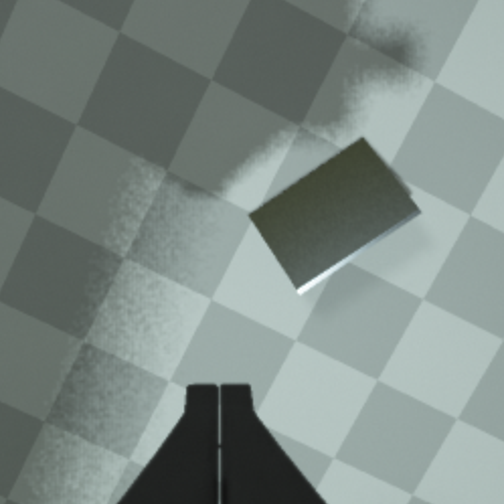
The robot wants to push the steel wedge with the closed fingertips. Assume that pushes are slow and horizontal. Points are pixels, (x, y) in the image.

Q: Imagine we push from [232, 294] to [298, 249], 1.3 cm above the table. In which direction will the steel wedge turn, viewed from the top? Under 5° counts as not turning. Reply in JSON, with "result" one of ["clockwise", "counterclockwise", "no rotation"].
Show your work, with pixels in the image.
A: In the image, it goes mostly right.
The center of mass is at [336, 221].
The push's line passes through the center of mass.
Pushing right, through the center of mass, slides it with almost no turn.
Answer: {"result": "no rotation"}
